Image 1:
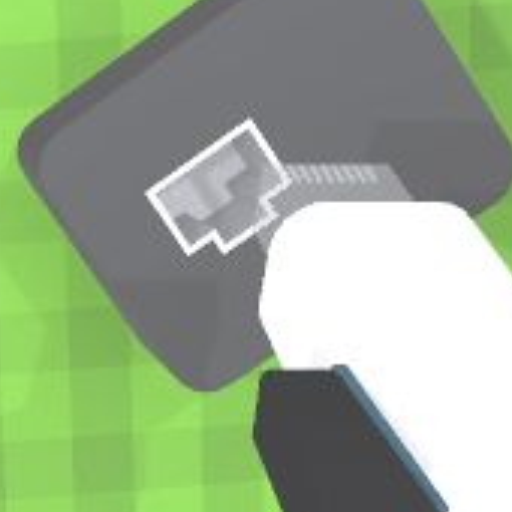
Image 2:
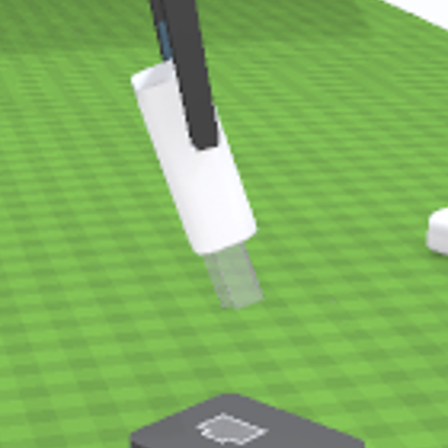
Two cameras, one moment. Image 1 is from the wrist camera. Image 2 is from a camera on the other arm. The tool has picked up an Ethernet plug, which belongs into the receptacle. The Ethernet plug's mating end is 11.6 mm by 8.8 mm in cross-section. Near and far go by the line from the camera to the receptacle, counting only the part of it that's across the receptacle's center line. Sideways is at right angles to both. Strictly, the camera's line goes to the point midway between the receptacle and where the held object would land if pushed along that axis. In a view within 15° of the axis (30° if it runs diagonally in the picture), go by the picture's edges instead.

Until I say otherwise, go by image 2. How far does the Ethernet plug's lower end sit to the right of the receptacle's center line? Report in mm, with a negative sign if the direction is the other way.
3.1

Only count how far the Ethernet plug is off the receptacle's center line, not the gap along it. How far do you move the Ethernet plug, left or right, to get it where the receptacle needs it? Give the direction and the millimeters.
3.1 mm left

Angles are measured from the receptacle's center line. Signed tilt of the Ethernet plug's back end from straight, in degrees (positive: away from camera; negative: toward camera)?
-4°

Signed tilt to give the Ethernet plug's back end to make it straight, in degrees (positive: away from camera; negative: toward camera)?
+4°

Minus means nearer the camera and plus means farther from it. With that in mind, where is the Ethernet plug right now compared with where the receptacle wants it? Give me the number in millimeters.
-0.7 mm

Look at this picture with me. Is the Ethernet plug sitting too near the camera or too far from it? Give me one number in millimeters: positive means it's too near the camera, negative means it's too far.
+0.7 mm

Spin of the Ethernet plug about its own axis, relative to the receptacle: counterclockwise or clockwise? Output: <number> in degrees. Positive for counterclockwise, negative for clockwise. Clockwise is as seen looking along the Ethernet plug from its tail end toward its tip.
-36

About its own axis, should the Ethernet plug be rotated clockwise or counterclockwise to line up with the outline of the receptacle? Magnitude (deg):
36° counterclockwise

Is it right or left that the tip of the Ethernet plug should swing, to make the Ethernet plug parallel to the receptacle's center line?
left

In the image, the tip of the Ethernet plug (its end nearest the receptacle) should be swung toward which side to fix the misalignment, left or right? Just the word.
left

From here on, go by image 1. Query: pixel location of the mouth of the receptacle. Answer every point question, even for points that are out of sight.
[218, 187]

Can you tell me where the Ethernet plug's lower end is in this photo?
[319, 195]

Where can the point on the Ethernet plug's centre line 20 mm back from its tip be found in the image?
[381, 300]

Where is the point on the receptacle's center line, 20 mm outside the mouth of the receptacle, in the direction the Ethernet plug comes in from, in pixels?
[268, 210]

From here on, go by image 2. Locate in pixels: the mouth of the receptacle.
[231, 429]

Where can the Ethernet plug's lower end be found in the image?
[245, 296]

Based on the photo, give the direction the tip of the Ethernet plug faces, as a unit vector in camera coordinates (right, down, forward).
[0.24, 0.82, 0.51]

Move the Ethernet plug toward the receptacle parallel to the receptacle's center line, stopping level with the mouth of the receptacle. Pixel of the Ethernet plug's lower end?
[245, 430]

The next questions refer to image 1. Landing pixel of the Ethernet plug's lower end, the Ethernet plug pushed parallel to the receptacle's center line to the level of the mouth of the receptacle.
[231, 161]

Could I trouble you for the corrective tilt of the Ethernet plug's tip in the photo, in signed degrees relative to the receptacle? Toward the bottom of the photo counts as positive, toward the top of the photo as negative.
+18°
